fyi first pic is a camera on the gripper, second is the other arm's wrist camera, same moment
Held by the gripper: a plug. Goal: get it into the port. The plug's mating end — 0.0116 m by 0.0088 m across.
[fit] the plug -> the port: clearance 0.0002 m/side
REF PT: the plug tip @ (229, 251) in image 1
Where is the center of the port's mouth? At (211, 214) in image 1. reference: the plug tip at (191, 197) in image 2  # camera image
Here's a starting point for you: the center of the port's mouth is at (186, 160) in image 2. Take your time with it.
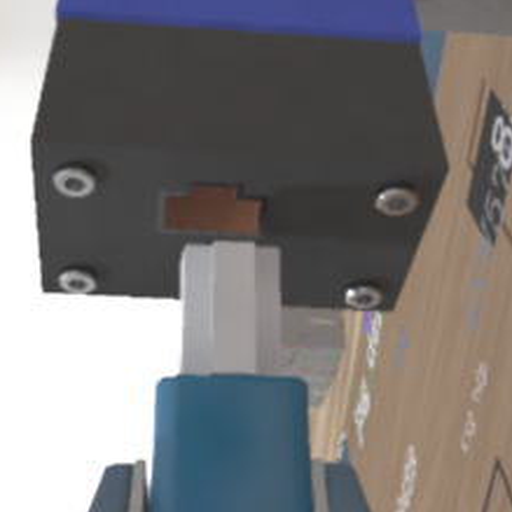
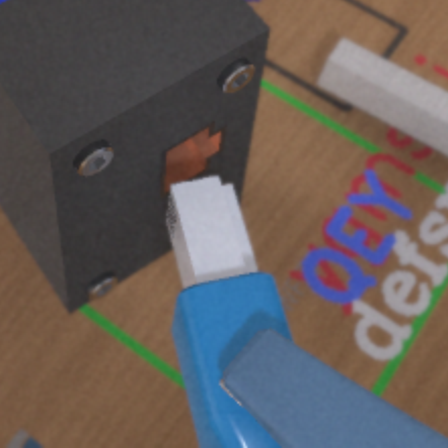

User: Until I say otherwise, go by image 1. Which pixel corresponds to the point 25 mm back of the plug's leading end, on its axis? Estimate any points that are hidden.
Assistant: (228, 477)

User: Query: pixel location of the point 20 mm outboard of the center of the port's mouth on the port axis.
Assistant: (208, 365)

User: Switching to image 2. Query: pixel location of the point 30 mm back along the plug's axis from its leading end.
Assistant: (251, 417)

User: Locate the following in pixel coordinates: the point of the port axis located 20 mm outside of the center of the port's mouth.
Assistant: (275, 274)

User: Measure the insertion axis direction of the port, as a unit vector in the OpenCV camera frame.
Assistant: [-0.54, -0.66, 0.52]

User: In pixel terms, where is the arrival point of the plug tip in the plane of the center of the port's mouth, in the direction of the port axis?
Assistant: (174, 175)

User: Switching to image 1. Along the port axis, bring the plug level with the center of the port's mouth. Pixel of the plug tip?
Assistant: (229, 224)

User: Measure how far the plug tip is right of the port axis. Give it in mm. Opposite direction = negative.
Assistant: 2.3

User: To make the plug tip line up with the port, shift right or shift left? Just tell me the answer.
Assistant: left

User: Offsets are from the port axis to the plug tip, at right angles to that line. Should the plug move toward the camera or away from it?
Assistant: toward

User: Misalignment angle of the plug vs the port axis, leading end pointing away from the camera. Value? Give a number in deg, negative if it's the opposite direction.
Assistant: -21.2

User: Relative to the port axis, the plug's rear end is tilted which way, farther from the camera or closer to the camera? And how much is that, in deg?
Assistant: farther, 21.2°

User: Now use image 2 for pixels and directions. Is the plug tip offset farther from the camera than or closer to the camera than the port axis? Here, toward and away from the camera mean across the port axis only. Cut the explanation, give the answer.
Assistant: farther
